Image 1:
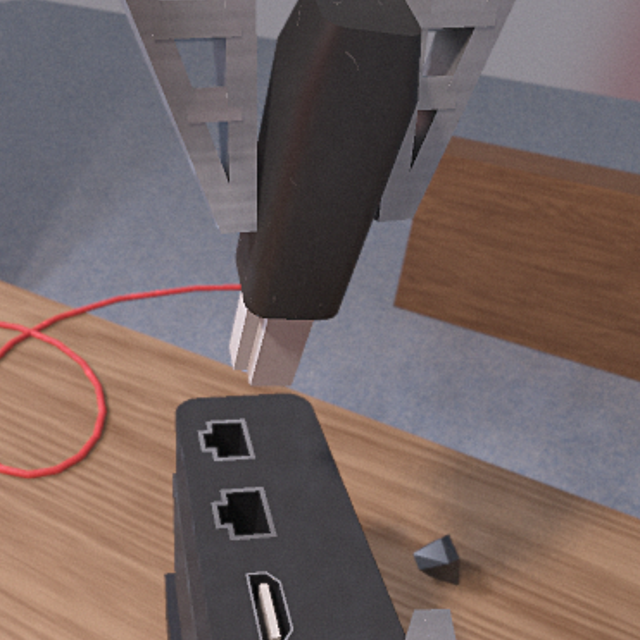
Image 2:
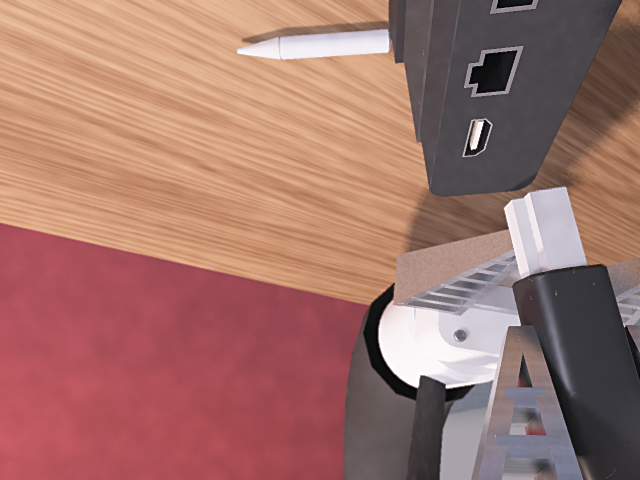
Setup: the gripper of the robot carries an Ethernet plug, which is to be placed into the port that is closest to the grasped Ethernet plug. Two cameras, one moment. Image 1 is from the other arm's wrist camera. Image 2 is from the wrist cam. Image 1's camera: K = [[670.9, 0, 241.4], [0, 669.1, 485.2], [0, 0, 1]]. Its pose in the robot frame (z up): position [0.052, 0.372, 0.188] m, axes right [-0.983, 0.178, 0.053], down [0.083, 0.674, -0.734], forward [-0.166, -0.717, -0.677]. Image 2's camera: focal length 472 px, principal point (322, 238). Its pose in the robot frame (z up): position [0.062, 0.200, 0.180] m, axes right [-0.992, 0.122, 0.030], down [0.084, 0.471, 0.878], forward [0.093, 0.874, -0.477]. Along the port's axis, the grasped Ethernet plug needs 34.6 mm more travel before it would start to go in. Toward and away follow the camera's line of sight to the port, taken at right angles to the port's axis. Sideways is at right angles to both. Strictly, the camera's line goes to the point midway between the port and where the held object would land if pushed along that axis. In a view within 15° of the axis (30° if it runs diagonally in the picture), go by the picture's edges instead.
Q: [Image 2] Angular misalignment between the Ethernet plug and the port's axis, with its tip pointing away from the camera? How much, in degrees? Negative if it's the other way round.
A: -15.2
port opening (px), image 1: (247, 512)
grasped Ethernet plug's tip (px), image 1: (264, 359)
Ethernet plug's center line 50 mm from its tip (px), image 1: (363, 6)
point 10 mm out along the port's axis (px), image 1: (250, 474)
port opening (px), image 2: (495, 72)
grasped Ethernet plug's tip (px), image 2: (536, 198)
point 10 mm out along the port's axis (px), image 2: (505, 105)
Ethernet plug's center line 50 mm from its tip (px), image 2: (608, 477)
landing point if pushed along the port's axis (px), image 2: (499, 72)
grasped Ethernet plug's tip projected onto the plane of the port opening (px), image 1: (251, 512)
